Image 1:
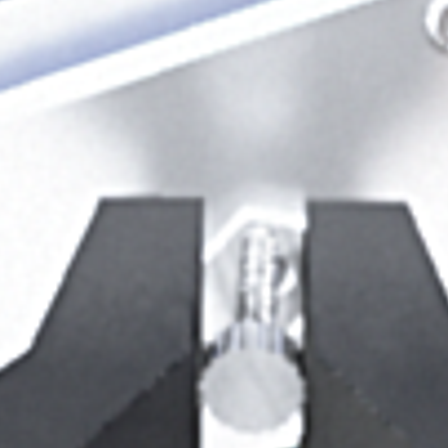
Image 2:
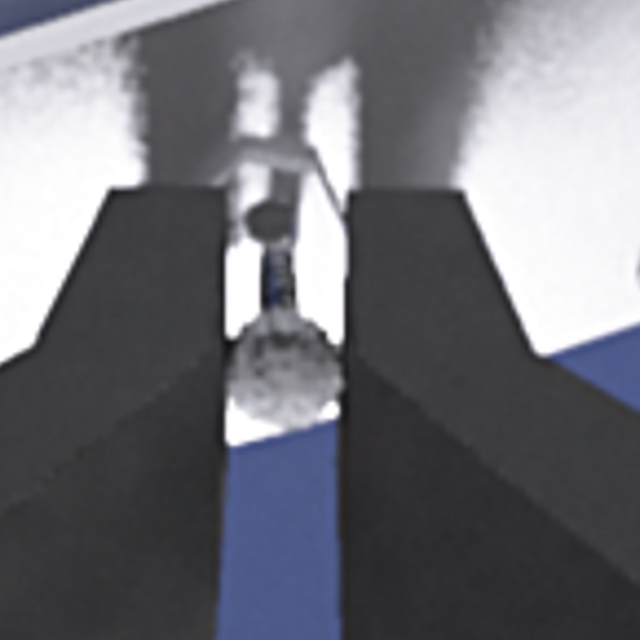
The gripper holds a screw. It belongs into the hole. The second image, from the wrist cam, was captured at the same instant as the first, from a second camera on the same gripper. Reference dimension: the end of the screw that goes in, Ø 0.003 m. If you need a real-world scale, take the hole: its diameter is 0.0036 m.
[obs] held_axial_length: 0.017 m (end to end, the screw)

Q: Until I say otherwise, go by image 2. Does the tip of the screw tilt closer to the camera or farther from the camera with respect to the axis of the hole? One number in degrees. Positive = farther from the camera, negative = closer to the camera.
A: 5
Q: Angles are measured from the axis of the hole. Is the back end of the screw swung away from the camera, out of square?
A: No
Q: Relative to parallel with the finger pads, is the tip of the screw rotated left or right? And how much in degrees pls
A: 2° left
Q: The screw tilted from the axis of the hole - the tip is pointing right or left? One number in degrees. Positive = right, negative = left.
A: -2
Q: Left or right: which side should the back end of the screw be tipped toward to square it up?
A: Left
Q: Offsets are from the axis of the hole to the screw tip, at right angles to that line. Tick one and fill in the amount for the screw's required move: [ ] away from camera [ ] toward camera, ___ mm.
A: Toward camera, 2.8 mm
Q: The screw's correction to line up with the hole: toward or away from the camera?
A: Toward
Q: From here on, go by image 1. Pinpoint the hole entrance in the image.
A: [267, 274]
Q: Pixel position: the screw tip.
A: [260, 243]
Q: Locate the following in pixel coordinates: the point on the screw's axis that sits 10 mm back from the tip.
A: [255, 324]
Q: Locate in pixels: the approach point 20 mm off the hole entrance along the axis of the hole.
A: [268, 435]
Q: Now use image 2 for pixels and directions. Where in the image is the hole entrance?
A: [269, 224]
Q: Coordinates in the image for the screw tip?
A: [277, 260]
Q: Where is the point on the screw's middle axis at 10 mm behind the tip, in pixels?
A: [280, 327]
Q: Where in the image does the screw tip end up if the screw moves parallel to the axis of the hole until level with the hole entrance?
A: [277, 258]
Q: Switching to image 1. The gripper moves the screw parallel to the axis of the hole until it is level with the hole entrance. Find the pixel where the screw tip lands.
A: [260, 241]
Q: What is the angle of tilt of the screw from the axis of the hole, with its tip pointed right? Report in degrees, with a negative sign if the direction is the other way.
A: 2
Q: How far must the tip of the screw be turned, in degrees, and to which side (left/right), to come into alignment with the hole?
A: 2 degrees, left
